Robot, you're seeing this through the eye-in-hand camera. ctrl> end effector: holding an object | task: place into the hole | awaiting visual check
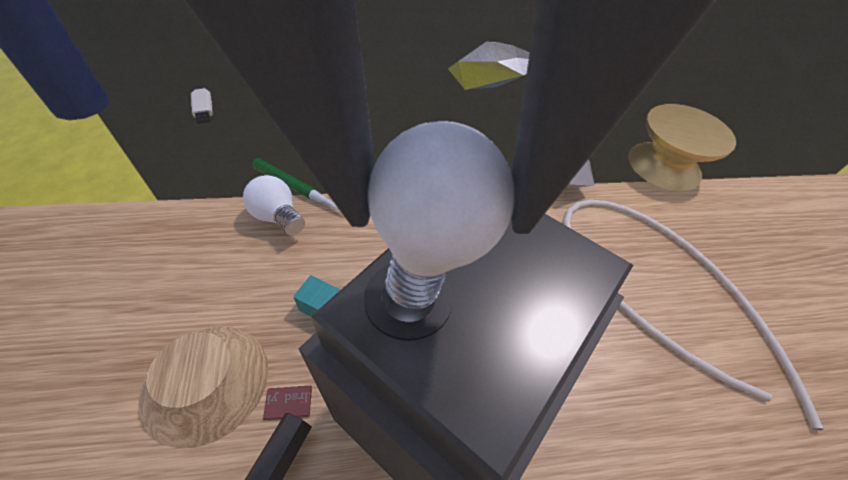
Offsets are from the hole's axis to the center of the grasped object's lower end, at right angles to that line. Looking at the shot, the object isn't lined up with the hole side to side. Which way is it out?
Right

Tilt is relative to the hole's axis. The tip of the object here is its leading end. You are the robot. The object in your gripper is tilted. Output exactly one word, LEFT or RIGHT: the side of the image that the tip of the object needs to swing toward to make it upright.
RIGHT

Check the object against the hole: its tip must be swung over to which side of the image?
Right

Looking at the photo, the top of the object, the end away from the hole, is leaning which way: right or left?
right

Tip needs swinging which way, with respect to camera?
Away from the camera.

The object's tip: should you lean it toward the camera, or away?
away
